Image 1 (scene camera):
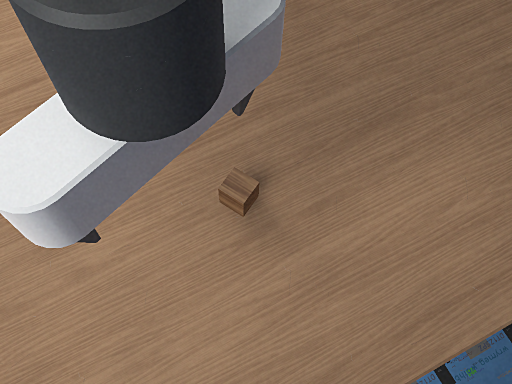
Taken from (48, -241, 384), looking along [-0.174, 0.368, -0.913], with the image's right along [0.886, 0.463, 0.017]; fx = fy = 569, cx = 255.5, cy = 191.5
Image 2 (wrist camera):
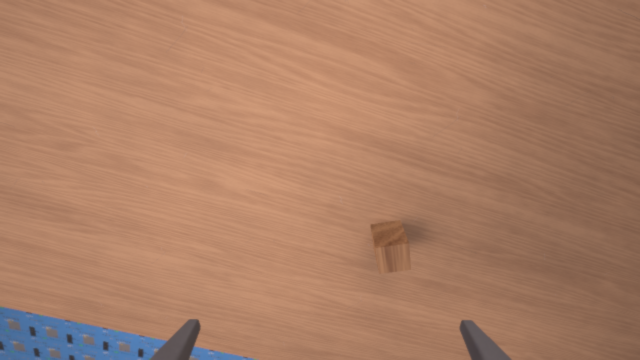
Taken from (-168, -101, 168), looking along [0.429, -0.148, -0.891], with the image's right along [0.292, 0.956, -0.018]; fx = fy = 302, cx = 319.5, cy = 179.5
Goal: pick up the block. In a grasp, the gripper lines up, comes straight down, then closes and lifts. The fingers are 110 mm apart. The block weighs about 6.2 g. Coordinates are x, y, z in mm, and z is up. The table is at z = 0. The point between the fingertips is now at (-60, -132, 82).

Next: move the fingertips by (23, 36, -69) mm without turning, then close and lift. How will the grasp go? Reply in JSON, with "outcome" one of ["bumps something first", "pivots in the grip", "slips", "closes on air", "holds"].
{"outcome": "holds"}

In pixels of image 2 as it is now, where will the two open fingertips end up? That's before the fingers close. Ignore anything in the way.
(305, 242) and (478, 242)
